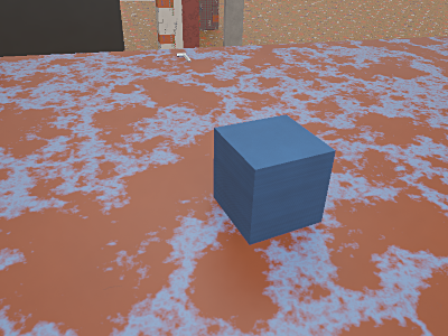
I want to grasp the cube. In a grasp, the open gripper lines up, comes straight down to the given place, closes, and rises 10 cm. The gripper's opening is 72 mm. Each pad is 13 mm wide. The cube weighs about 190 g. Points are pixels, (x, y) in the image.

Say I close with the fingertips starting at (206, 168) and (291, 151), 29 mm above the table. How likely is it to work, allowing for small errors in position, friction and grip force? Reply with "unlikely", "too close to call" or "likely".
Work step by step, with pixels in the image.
Way in: clear.
The fingers overlap it by 30 mm from their tips.
Width at the pads: 59 mm
Once gripped, the pads press on it head-on.
Weight: about 190 g
Center of mass: (268, 175), 27 mm horizontally from the middle of where it's gripped
The pads can hold that.
Answer: likely
